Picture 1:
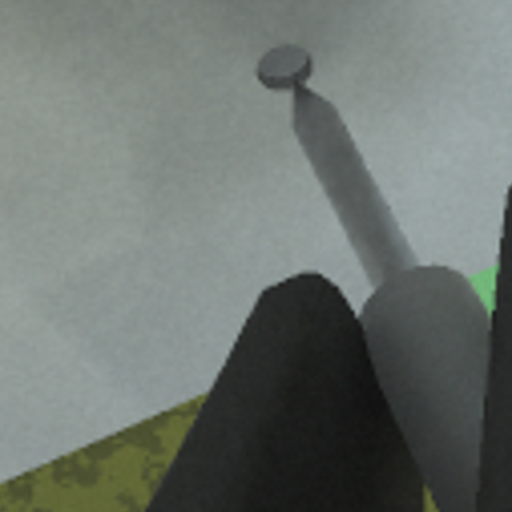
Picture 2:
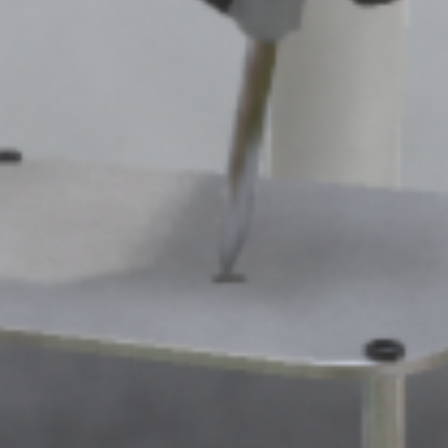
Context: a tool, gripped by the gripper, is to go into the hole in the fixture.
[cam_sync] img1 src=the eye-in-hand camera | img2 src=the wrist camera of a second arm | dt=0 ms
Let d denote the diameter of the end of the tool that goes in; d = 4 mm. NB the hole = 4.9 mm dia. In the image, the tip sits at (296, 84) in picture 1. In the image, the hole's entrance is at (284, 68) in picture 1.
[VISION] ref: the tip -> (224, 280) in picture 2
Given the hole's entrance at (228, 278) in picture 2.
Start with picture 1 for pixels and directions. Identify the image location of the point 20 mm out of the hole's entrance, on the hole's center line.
(324, 223)
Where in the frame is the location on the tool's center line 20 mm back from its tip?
(363, 213)
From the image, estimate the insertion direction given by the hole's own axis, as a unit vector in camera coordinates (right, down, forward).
[-0.23, -0.58, 0.78]
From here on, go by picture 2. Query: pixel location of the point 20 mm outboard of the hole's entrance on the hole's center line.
(229, 123)
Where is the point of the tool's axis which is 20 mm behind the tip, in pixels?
(249, 126)
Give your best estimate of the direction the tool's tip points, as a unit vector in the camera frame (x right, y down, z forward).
[-0.16, 0.97, 0.20]
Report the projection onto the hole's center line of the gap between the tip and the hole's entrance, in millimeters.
0.2 mm
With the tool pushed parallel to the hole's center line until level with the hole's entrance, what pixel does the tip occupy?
(224, 282)
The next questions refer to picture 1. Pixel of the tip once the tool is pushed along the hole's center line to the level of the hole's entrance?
(296, 83)
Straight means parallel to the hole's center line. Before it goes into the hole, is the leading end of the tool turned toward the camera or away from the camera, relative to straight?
away
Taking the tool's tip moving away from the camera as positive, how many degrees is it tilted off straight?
5°
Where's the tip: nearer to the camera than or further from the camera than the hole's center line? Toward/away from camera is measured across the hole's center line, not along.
further
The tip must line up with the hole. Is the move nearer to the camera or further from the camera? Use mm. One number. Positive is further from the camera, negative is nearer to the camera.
-1.9
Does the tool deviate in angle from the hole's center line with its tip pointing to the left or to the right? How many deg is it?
left, 7°
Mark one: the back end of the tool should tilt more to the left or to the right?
left
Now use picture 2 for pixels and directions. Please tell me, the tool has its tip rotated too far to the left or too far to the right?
Too far to the left.
